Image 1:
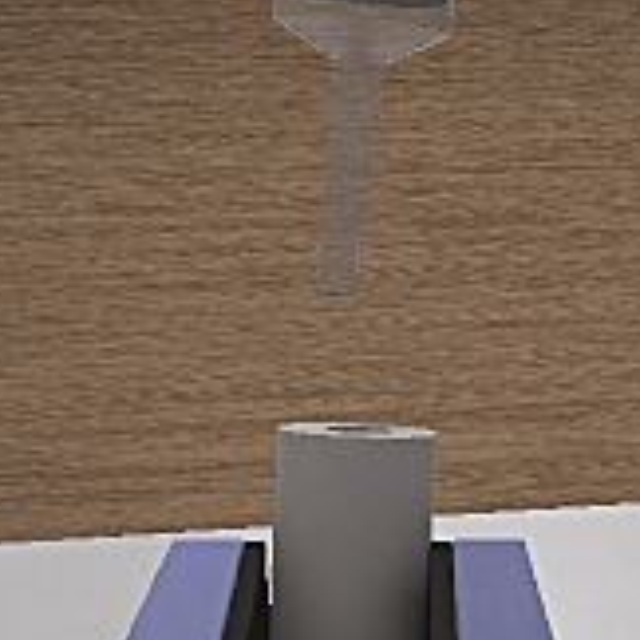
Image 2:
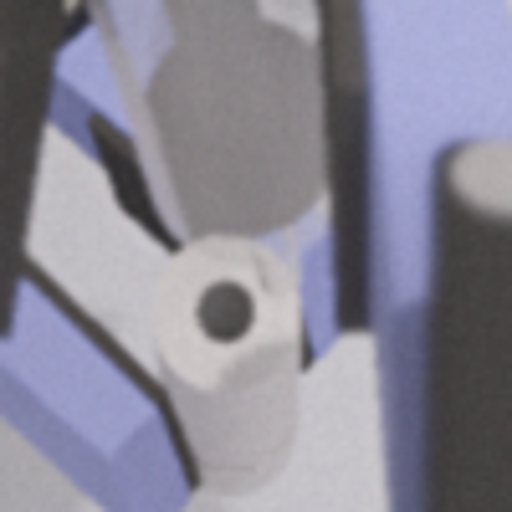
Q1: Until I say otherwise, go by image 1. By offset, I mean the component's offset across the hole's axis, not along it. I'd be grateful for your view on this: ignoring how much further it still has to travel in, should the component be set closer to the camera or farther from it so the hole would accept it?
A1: closer

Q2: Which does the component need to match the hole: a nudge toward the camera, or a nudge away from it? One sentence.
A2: It needs a nudge toward the camera.

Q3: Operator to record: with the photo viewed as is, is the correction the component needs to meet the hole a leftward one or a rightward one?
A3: Rightward

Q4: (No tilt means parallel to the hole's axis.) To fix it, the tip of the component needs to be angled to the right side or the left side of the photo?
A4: It needs to be angled to the right side.

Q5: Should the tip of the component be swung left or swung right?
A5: It should be swung right.

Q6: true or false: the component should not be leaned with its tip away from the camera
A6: true

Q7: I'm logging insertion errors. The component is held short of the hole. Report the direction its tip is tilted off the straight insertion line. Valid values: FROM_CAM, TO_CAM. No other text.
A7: FROM_CAM

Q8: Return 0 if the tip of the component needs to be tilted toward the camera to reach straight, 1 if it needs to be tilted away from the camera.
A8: 0
